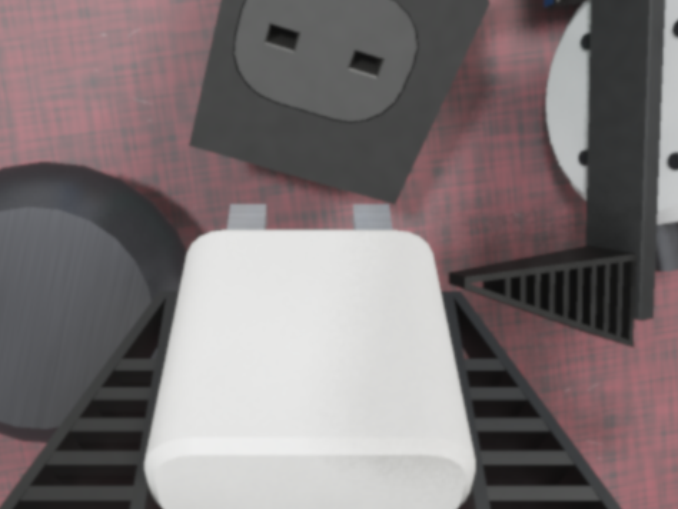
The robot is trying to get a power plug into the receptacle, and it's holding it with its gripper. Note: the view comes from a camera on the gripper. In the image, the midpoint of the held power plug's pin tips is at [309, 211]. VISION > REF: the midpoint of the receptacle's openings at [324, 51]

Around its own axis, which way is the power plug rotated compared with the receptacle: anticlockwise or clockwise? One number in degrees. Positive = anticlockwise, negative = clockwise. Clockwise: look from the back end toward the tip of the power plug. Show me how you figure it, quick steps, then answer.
Across its tip, its midline runs from [231, 211] to [387, 211]
Matched to the receptacle, that would run from [233, 193] to [383, 228]
So it's rolled about 16° anticlockwise
Final answer: 16
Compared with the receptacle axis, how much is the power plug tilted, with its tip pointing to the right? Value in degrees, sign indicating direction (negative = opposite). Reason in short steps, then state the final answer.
Tip at [309, 211]
50 mm back along its center line: [310, 447]
If it were straight, that would be at [281, 447]
The difference has a component of 28.7 px to the right
At about 7.86 px/mm, that's 28.7 / 7.86 = 3.7 mm
Its back end leans asin(3.7 / 50) = 4° that way, so its tip points to the left
Final answer: -4
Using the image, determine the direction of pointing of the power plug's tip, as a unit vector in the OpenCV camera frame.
[0.00, -0.63, 0.77]
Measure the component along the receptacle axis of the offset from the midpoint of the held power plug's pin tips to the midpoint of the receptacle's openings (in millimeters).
65.5
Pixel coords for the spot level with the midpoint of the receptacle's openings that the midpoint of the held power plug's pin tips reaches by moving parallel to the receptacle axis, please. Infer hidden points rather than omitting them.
[328, 54]
